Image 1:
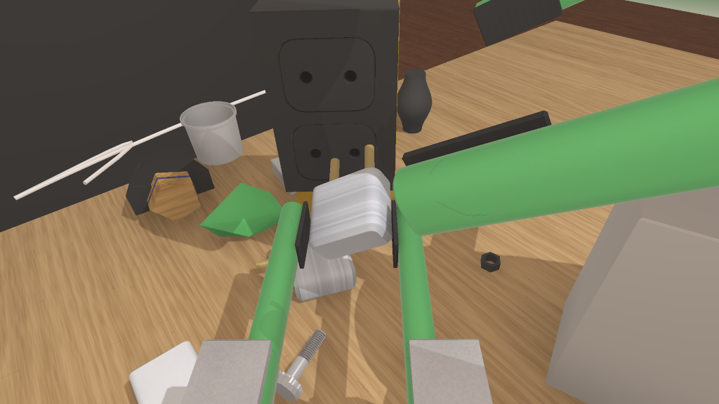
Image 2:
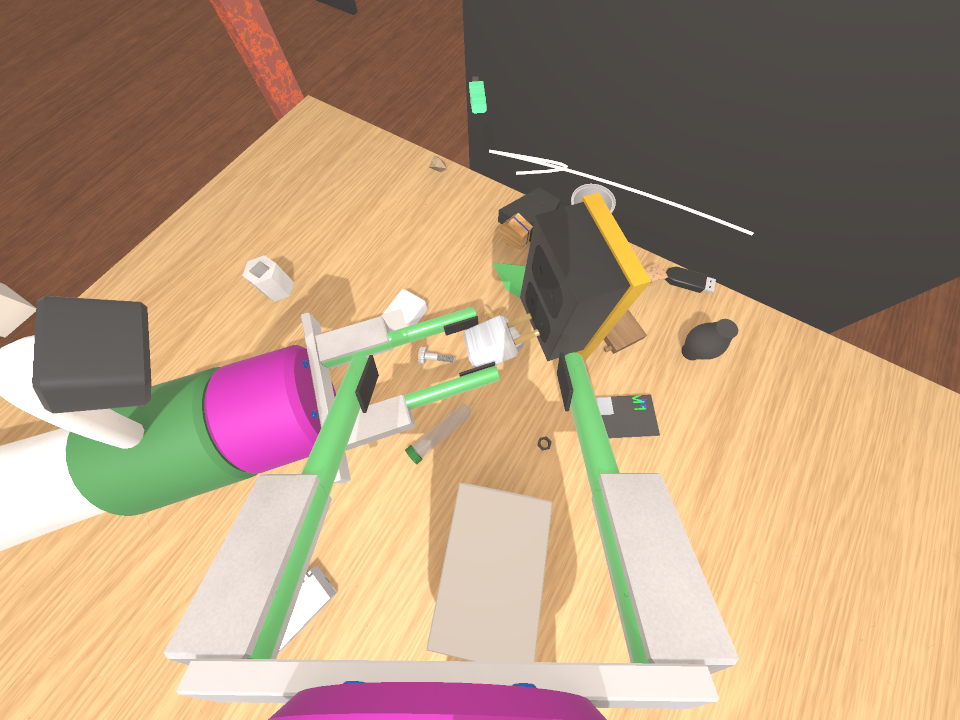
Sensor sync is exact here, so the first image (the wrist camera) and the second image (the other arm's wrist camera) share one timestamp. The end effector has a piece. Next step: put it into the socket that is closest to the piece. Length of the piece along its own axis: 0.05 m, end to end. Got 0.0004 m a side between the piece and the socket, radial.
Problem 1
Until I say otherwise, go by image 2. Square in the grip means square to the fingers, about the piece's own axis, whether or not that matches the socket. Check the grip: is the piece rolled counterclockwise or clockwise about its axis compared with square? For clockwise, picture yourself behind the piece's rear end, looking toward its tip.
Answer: counterclockwise
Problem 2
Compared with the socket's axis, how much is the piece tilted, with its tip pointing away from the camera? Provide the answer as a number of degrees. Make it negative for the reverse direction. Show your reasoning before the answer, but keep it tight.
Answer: If it were straight, the piece would be seen about 74° from end-on
It's seen about 88° from end-on
Its rear end leans 88 - 74 = 14° away from the camera, so its tip points toward the camera
Final answer: -14
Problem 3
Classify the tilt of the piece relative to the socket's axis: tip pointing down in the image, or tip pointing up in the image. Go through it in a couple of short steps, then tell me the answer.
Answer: Tip at (534, 323)
30 mm back along its center line: (494, 340)
If it were straight, that would be at (493, 336)
The difference has a component of 4.5 px down in the image
At about 1.45 px/mm, that's 4.5 / 1.45 = 3.1 mm
Its rear end leans asin(3.1 / 30) = 6° that way, so its tip points up in the image
Final answer: up
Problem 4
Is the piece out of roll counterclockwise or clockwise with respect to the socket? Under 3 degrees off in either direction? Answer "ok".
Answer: counterclockwise
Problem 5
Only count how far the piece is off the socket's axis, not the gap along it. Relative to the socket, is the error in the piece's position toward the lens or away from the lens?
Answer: Toward the lens
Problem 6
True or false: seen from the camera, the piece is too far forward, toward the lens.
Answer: True
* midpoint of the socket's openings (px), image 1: (335, 153)
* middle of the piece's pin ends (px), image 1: (351, 153)
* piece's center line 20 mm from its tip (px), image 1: (351, 187)
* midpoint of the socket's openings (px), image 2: (537, 312)
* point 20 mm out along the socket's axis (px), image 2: (510, 321)
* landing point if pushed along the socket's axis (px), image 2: (542, 321)
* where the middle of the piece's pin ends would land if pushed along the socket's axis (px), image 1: (352, 147)
